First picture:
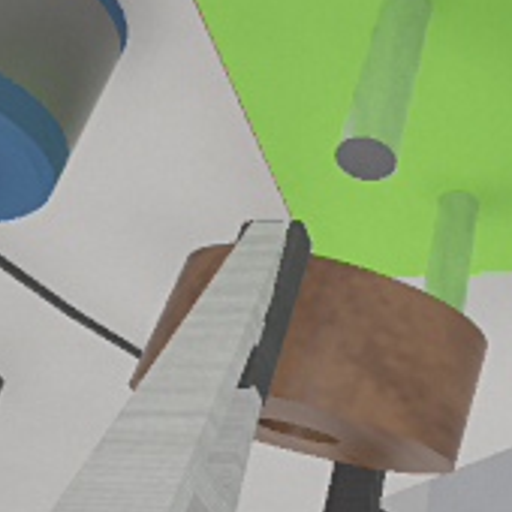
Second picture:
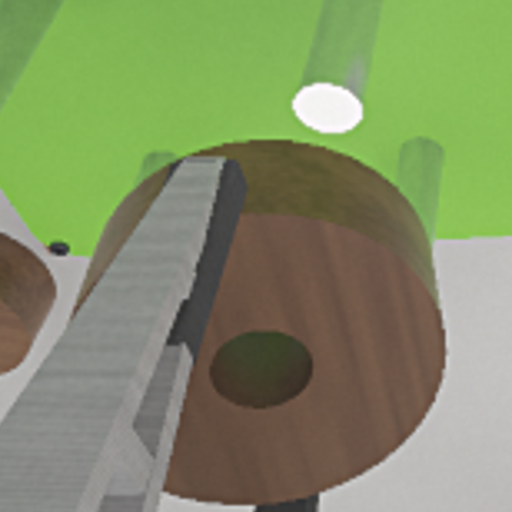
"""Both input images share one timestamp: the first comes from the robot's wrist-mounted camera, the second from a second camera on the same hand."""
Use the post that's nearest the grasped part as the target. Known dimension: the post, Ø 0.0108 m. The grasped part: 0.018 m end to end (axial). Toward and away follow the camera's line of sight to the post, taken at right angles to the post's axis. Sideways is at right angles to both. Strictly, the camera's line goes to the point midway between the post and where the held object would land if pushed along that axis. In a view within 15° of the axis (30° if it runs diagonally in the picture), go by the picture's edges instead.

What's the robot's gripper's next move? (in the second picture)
Swing the grasped part's tail end 6 degrees left and 20 degrees farther from the camera, pivoting on its leading end. Move the grasped part 2.2 mm right and 1.6 mm closer to the camera. Then guide it straight on.
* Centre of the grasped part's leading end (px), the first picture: x=341, y=309
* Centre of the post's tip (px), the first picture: x=365, y=159
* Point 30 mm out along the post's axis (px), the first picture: x=329, y=294
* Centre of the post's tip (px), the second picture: x=328, y=108
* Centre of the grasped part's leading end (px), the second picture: x=269, y=281
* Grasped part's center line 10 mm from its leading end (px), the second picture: x=265, y=327
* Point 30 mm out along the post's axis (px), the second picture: x=292, y=257
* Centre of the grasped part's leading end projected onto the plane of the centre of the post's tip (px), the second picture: x=312, y=112
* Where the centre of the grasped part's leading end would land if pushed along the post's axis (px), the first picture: x=379, y=155
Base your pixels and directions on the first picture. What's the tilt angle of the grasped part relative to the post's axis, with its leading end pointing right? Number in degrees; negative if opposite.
+5
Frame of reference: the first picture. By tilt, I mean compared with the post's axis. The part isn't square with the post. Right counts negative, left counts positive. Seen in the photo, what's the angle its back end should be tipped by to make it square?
-5°
